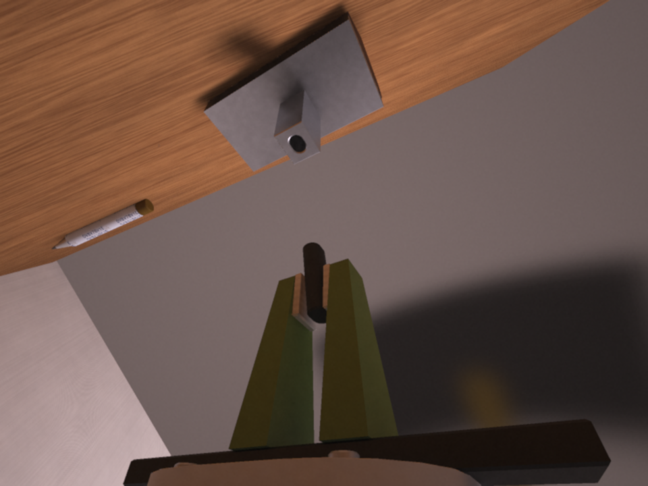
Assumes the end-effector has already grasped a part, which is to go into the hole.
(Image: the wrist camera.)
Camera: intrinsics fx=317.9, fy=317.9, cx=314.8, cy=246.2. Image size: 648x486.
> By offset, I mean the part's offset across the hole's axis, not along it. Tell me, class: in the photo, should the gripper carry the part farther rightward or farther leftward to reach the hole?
It should carry it farther leftward.
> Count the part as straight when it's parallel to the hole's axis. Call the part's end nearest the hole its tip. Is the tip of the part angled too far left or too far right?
Too far left
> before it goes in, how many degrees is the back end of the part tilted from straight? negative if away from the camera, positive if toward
+6°
